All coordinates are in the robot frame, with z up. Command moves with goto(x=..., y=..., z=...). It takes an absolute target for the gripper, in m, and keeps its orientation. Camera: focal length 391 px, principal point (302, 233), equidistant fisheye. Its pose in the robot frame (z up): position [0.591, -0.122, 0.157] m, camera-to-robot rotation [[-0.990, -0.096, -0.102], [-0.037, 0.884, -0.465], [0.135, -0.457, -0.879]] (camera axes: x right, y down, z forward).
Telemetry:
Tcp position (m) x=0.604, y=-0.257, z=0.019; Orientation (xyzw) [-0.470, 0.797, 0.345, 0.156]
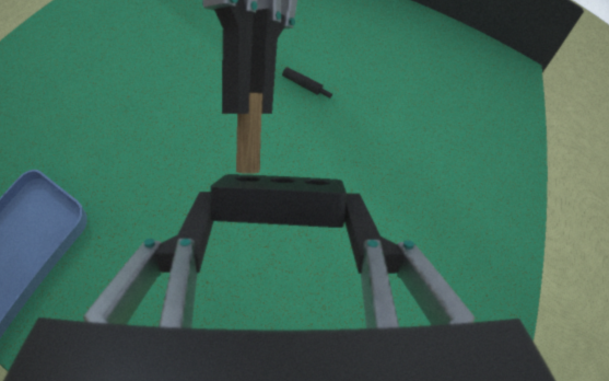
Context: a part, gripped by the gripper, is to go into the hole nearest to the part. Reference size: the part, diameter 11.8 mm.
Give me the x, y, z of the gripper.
x=0.604, y=-0.257, z=0.019
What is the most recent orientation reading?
[-0.470, 0.797, 0.345, 0.156]
